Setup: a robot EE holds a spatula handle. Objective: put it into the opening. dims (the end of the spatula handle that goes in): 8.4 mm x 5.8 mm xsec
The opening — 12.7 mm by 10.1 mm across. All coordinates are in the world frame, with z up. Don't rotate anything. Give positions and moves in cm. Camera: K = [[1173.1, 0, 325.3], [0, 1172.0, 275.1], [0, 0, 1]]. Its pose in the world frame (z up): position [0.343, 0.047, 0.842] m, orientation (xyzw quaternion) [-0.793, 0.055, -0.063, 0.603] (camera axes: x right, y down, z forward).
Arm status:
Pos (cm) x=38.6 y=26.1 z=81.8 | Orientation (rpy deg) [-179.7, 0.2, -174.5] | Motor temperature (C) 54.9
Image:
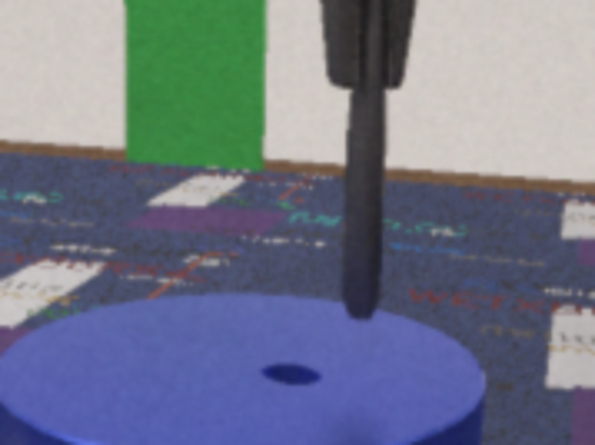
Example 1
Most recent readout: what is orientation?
[-179.7, 0.2, -174.5]
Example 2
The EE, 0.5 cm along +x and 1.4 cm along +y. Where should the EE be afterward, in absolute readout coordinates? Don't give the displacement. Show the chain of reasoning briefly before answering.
Now at x=38.6 y=26.1 z=81.8
Move by x=0.5 y=1.4 z=0.0
x: 38.6 + 0.5 = 39.1
y: 26.1 + 1.4 = 27.5
z: 81.8 + 0.0 = 81.8
So: x=39.1 y=27.5 z=81.8
